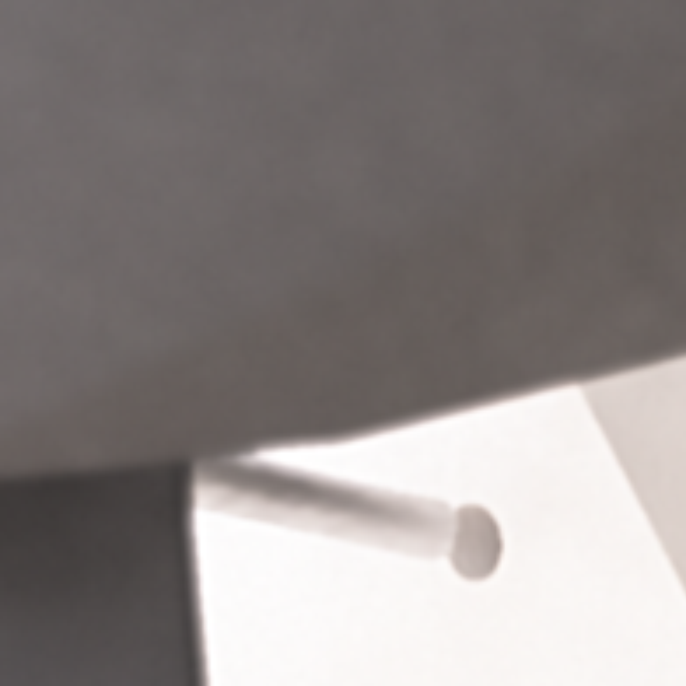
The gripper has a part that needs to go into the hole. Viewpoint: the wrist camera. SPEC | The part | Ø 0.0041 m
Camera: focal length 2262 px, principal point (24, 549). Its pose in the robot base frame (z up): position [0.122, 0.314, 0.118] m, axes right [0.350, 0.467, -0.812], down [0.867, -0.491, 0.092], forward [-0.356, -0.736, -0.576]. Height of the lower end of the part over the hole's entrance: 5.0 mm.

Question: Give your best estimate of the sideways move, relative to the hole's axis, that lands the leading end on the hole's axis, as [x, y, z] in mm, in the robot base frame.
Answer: [0.1, -2.3, 0.0]

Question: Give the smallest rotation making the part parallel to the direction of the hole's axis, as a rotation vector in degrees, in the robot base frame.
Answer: [3, 15, 0]

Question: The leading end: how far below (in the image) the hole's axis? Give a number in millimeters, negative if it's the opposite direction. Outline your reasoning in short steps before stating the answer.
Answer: Leading end at (439, 531), hole at (472, 542)
Gap along the axis ≈ 5.0 mm
Pushed straight in, it lands at (493, 524)
Its miss has a component of 15.1 px up in the image
Scale that way ≈ 15.15 px/mm
Offset = 15.1 / 15.15 = 1.0 mm
Answer: -1.0

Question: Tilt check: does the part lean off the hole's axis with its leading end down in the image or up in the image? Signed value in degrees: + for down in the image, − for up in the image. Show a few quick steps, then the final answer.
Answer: Leading end at (439, 531)
10 mm back along its center line: (318, 503)
If it were straight, that would be at (325, 545)
The difference has a component of 42.8 px up in the image
At about 16.12 px/mm, that's 42.8 / 16.12 = 2.7 mm
Its tail end leans asin(2.7 / 10) = 16° that way, so its leading end points down in the image
Answer: 16

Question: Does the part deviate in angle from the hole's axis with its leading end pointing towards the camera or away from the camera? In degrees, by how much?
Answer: Towards, 4 deg

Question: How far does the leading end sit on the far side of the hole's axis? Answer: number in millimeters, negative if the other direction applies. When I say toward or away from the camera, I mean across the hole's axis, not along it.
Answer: -2.0

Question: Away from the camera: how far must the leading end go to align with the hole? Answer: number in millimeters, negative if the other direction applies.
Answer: 2.0

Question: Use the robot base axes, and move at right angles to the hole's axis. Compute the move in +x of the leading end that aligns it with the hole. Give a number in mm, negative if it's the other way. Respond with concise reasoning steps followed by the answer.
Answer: Move down in the image ≈ 1.0 mm, along [0.91, -0.41, 0.00]
Move away from the camera ≈ 2.0 mm, along [-0.41, -0.91, 0.00]
x: 1.0 × 0.91 + 2.0 × -0.41 = 0.1 mm
Answer: 0.1
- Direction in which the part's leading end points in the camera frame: [0.85, 0.17, 0.50]
